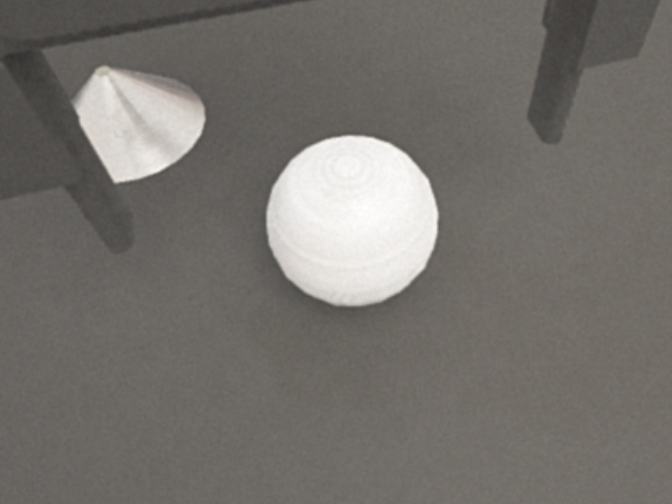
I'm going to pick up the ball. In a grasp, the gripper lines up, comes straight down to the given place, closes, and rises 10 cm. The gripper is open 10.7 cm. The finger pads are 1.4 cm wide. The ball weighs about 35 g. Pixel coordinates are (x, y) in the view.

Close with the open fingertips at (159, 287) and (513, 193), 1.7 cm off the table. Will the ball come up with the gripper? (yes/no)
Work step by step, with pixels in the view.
Way in: clear.
The fingers overlap it by 3.1 cm from their tips.
Width at the pads: 4.7 cm
Once gripped, the pads press on it head-on.
Weight: about 35 g
Center of mass: (353, 220), 0.1 cm horizontally from the middle of where it's gripped
The pads can hold that.
Answer: yes
